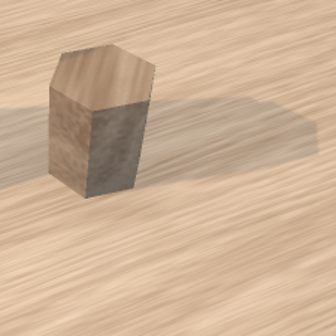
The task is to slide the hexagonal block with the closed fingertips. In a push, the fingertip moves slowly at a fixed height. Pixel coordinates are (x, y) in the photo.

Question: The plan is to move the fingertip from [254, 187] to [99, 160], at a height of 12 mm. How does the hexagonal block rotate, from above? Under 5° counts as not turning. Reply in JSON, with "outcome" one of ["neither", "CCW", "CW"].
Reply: {"outcome": "CW"}
